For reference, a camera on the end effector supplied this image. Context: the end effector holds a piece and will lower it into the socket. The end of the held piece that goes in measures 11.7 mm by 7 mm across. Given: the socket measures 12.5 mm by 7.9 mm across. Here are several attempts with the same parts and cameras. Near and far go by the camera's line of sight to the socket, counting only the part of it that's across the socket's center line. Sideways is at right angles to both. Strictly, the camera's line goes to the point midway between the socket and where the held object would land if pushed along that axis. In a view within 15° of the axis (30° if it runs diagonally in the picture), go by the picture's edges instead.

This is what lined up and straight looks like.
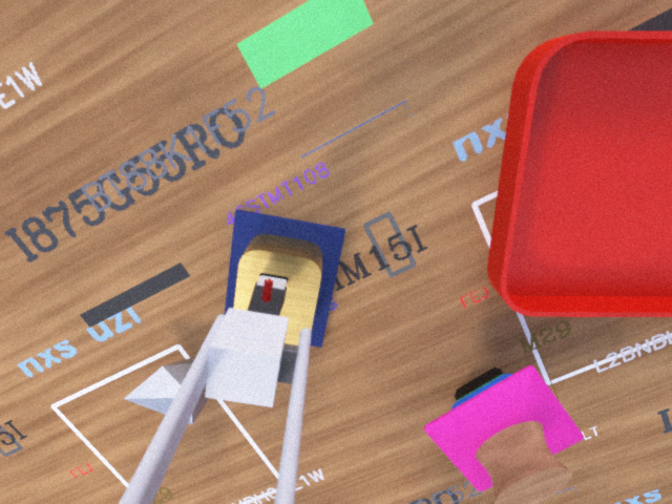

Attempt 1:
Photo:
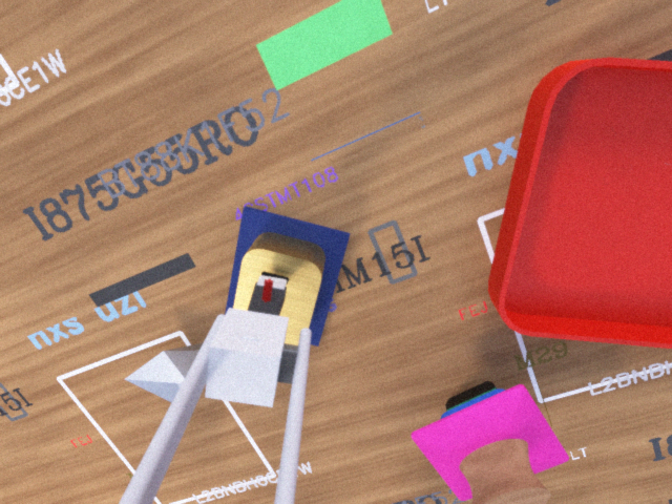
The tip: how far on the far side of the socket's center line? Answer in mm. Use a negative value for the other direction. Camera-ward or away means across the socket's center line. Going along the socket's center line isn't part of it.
-2
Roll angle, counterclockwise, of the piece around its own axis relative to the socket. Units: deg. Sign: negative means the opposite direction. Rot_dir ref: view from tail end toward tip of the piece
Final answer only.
4
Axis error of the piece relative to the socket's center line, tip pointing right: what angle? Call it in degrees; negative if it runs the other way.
-3
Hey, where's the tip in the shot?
(272, 284)
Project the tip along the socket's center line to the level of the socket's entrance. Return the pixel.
(275, 279)

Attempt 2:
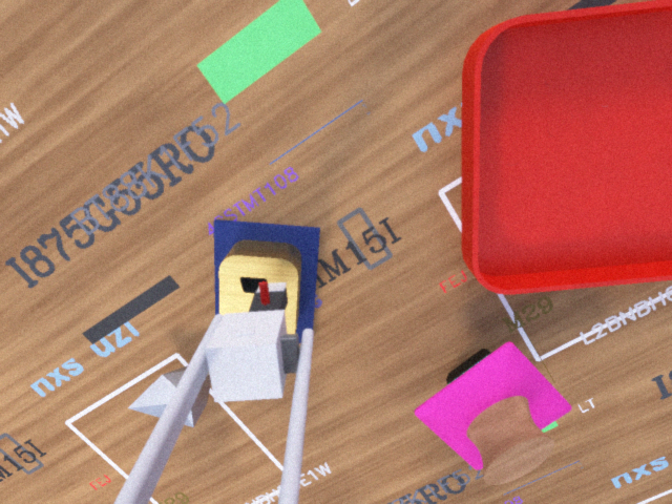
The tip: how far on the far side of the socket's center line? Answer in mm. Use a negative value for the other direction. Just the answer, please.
-6
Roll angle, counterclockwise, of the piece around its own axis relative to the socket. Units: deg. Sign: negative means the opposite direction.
9
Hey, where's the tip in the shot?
(274, 290)
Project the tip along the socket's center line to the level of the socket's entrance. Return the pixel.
(277, 280)

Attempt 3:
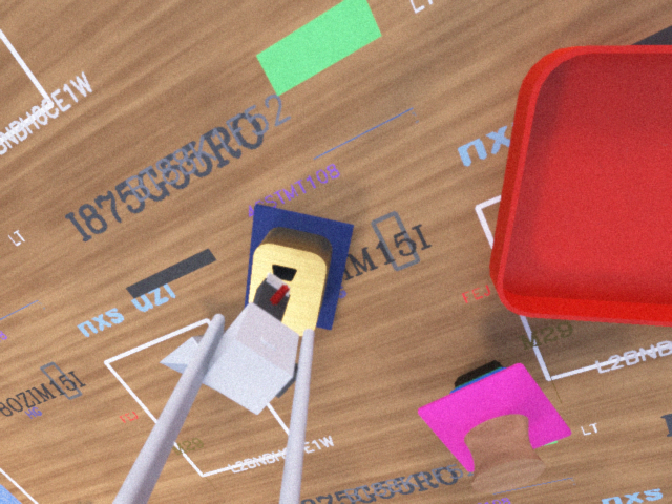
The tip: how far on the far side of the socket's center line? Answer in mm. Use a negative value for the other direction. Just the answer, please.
-6
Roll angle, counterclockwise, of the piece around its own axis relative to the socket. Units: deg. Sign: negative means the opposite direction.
-28
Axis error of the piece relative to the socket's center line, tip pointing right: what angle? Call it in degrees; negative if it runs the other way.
-5
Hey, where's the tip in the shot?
(275, 284)
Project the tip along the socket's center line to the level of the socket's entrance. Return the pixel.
(287, 262)
